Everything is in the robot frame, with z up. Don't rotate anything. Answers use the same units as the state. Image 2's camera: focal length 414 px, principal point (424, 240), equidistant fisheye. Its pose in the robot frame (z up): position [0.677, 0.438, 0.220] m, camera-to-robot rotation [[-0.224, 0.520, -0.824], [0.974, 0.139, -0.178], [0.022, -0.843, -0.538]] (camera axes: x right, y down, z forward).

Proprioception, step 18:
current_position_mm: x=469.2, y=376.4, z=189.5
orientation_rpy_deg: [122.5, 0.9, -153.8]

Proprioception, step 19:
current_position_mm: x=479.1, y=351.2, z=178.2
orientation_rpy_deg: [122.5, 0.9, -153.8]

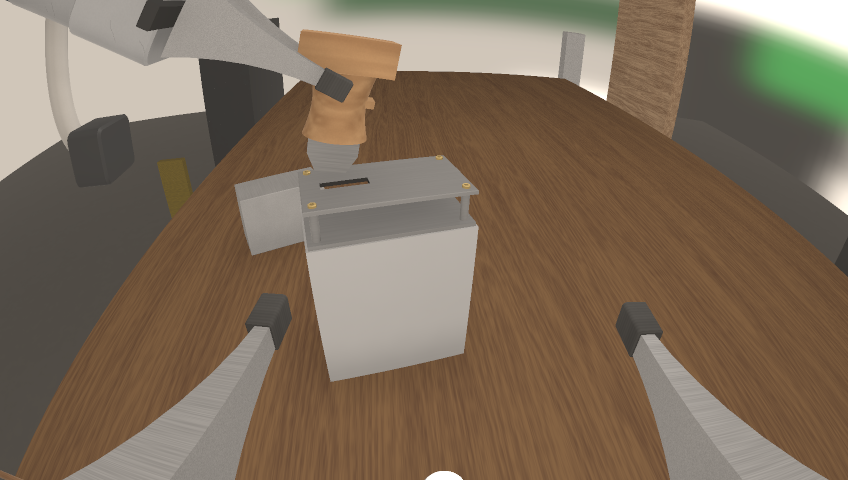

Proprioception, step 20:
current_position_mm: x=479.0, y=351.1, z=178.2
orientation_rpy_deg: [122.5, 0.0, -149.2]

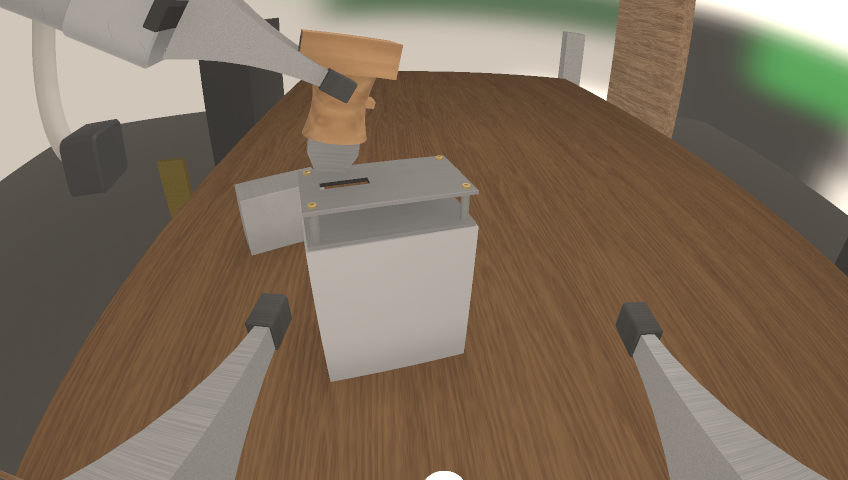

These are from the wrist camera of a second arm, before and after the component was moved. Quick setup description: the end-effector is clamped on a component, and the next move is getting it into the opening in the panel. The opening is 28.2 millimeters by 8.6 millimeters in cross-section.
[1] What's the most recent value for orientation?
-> [122.5, 0.0, -149.2]
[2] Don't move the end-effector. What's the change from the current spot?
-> x=0.0, y=0.0, z=0.0
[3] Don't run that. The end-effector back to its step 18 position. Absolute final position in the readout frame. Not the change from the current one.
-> x=469.2, y=376.4, z=189.5
